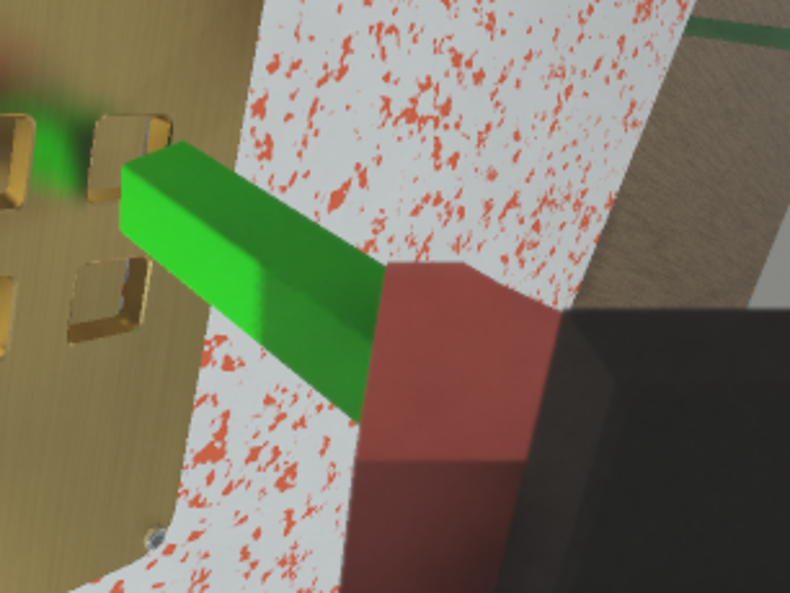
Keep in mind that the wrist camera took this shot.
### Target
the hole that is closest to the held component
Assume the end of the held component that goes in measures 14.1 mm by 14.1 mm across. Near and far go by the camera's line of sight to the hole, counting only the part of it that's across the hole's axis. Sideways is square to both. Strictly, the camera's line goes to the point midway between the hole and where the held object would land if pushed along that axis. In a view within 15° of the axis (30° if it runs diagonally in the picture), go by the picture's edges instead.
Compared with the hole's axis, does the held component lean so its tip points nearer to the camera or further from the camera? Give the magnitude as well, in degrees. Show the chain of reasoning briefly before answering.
Tip at (153, 186)
30 mm back along its center line: (284, 279)
If it were straight, that would be at (273, 255)
The difference has a component of 24.8 px further from the camera
At about 4.48 px/mm, that's 24.8 / 4.48 = 5.5 mm
Its tail end leans asin(5.5 / 30) = 11° that way, so its tip points nearer to the camera
So: Nearer, 11°

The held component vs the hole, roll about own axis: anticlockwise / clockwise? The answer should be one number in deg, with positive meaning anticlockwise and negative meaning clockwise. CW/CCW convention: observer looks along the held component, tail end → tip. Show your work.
Across its tip, its midline runs from (120, 200) to (184, 173)
Matched to the hole, that would run from (121, 190) to (183, 181)
So it's rolled about 14° anticlockwise
So: +14

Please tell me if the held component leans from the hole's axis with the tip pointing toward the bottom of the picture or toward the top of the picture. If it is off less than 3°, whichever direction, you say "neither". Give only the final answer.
Up
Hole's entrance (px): (131, 159)
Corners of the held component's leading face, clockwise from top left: (121, 163), (187, 138), (182, 206), (119, 234)
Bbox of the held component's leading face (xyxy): [119, 138, 187, 234]
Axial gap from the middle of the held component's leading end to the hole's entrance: 8.3 mm
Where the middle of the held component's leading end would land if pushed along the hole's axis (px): (128, 171)
